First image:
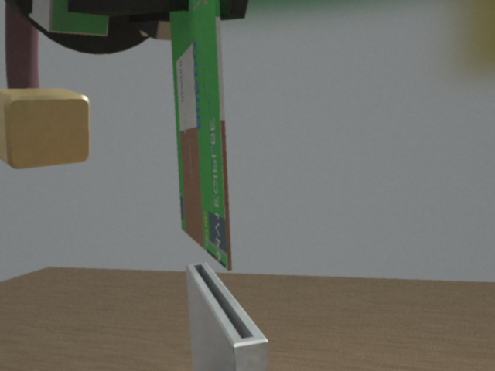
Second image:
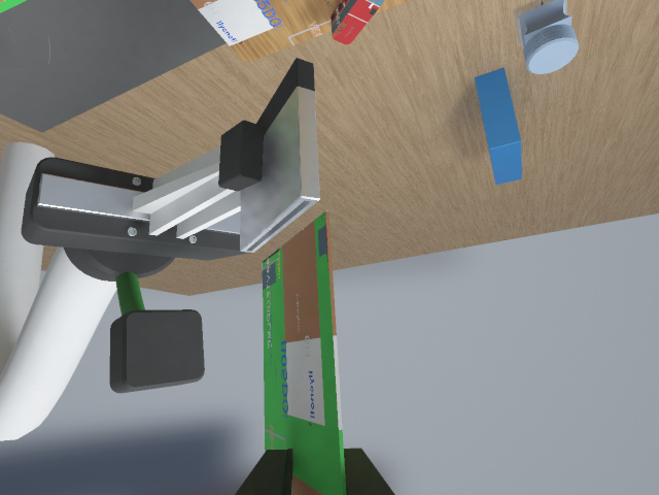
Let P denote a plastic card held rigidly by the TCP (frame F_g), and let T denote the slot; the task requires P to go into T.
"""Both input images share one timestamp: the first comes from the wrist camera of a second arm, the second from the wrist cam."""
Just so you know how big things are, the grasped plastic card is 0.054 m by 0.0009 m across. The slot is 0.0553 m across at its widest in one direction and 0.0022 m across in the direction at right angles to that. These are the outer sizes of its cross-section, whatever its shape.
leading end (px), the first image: (201, 245)
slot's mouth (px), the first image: (216, 292)
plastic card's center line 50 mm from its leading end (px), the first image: (190, 43)
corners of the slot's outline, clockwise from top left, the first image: (193, 265), (201, 264), (253, 336), (241, 338)
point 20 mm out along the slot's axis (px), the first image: (210, 204)
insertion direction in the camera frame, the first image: [0.05, 0.99, 0.09]
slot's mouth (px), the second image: (273, 230)
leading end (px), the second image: (289, 240)
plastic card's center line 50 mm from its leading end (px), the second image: (295, 419)
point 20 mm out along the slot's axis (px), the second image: (273, 289)
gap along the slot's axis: 7.9 mm
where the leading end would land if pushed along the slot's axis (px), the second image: (288, 216)
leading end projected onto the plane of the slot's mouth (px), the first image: (203, 276)
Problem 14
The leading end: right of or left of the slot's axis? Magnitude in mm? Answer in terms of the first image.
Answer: left, 2.8 mm
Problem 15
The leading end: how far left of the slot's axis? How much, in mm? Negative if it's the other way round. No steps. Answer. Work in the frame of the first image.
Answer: 2.8
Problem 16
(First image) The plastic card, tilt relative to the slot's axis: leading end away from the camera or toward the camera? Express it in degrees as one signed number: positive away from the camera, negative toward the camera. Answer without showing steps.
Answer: 0
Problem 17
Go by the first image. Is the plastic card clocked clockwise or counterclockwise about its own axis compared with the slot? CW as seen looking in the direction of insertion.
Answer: counterclockwise
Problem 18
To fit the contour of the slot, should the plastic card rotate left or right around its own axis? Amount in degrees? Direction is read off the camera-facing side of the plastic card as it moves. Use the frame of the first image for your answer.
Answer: left, 3 degrees
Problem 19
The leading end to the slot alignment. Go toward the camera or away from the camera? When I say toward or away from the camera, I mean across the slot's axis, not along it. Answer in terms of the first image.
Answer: toward
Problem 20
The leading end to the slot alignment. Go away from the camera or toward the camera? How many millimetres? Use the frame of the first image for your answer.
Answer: toward, 14.3 mm
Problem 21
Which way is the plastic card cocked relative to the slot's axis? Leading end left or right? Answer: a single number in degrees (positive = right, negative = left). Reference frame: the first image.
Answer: -1
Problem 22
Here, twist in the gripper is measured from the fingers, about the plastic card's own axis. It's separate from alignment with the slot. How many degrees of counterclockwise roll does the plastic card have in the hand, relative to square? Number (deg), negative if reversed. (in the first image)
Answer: -24
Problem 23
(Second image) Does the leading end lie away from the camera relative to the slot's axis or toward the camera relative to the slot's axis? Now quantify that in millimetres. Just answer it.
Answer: toward, 13.7 mm
